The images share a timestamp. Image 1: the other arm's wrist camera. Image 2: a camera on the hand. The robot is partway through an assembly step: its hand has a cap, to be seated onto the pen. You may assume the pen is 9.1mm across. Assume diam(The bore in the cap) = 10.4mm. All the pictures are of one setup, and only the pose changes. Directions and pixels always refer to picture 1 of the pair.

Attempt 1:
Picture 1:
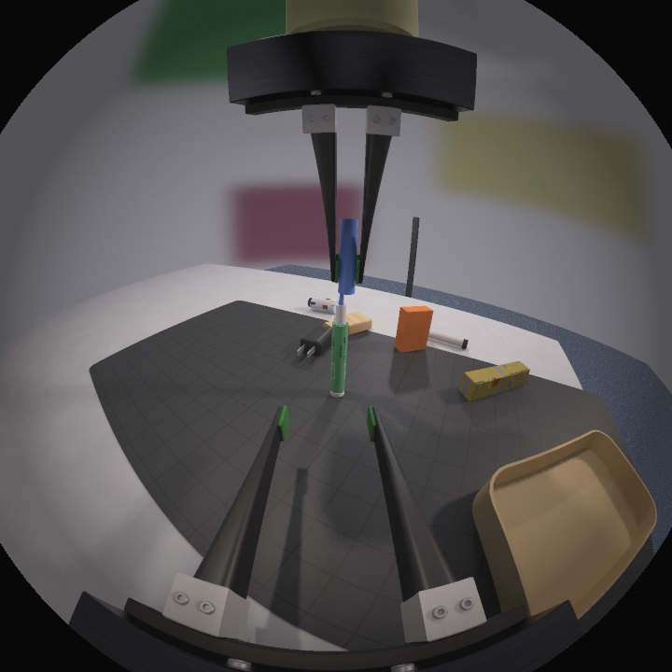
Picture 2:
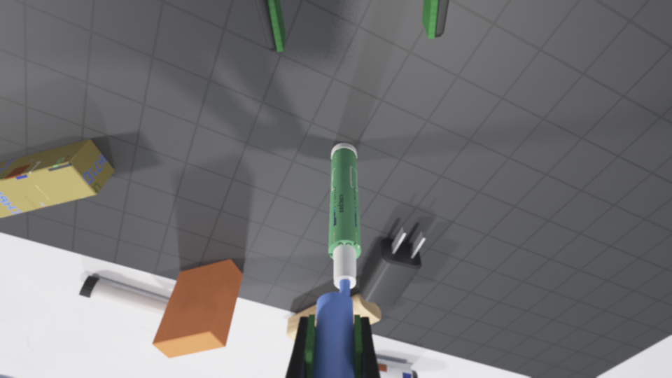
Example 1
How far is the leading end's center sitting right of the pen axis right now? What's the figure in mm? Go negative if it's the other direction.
3.5

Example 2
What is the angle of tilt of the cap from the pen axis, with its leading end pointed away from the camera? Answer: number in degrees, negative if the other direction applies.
0.0

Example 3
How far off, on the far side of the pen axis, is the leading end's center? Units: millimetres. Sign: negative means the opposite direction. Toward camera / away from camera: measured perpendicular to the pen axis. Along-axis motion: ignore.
-1.9
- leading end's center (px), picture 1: [346, 292]
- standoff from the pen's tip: 0.2 mm

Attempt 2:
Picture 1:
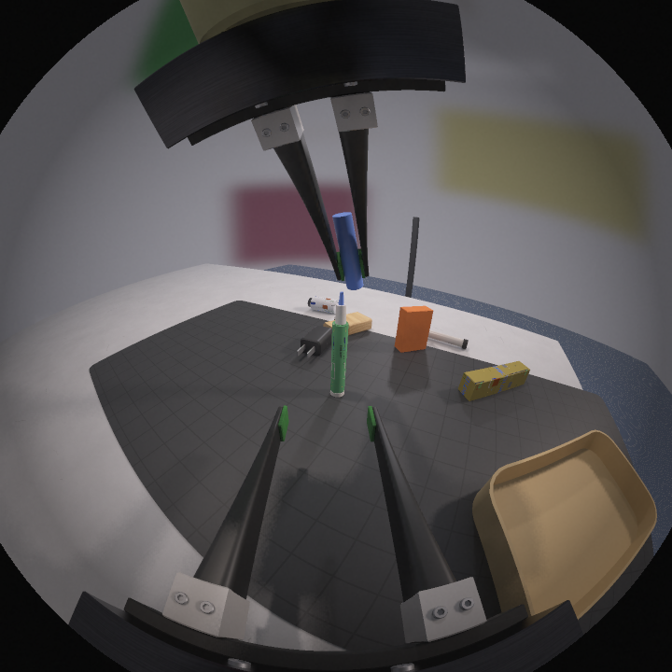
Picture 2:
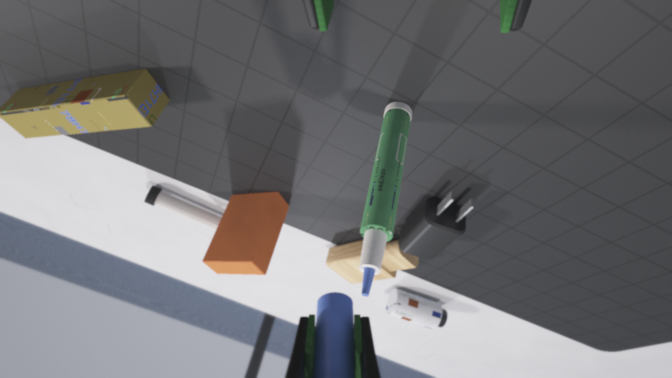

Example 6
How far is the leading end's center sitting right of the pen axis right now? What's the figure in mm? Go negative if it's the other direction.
9.9

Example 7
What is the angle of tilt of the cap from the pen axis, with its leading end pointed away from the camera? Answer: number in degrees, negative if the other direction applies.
14.8

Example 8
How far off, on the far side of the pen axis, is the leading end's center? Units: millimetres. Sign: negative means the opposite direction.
-1.7
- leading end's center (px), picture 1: [355, 286]
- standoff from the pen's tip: 5.6 mm

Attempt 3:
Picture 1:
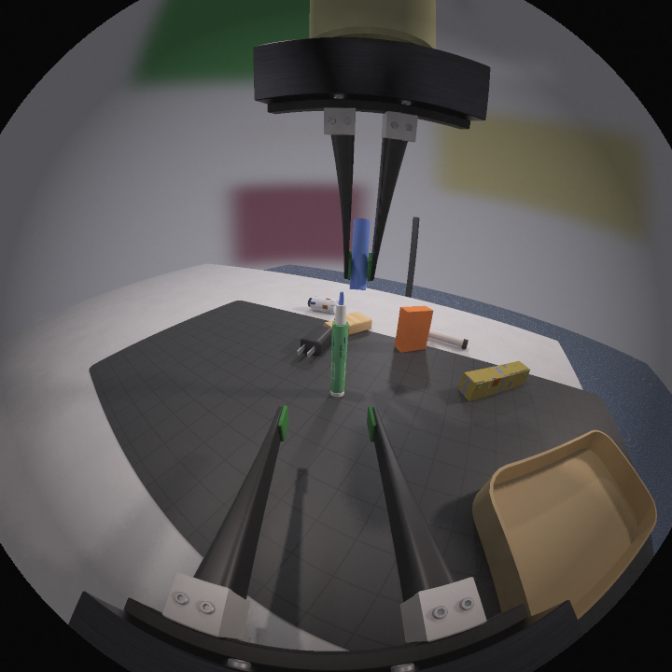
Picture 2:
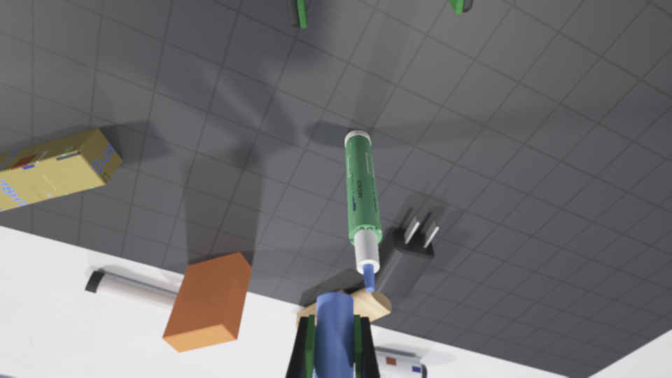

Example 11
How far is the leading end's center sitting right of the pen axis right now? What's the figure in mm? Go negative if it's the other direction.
12.2

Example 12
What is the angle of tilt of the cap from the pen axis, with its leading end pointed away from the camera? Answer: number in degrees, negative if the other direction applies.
-15.0

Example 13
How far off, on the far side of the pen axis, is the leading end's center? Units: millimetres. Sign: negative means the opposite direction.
2.8
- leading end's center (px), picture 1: [357, 289]
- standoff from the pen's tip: 1.7 mm
